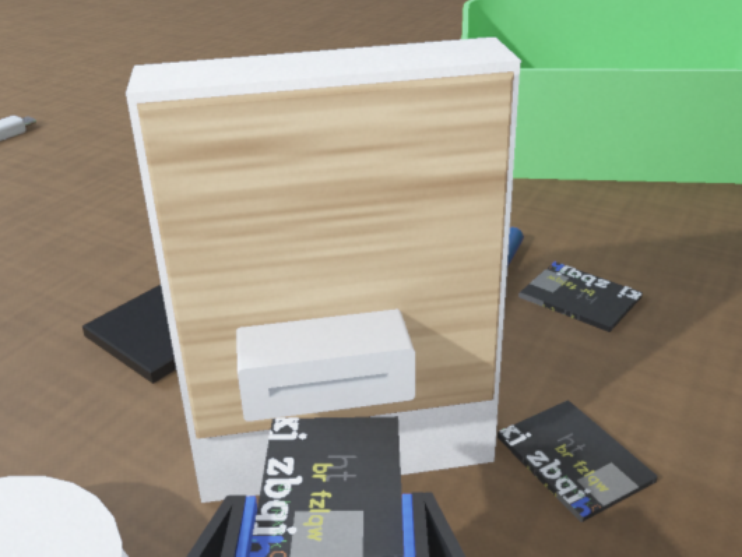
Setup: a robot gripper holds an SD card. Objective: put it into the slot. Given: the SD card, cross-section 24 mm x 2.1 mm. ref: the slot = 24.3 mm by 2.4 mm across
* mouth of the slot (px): (328, 385)
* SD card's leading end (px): (335, 420)
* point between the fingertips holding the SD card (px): (330, 518)
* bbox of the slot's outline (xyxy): [268, 372, 388, 397]
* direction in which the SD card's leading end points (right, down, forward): [0.02, -0.46, 0.89]
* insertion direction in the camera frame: [-0.15, -0.47, 0.87]
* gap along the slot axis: 11 mm
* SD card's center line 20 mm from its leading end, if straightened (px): (350, 502)
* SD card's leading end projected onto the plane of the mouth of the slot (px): (328, 384)
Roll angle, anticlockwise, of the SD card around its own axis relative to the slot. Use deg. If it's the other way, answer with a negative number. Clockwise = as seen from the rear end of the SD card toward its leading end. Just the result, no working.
0
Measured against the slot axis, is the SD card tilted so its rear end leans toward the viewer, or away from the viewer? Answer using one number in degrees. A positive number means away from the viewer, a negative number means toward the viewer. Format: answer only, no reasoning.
-3
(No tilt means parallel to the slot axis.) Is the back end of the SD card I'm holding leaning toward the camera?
Yes.
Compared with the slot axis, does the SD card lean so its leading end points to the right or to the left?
right
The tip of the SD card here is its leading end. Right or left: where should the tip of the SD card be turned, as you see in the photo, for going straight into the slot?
left
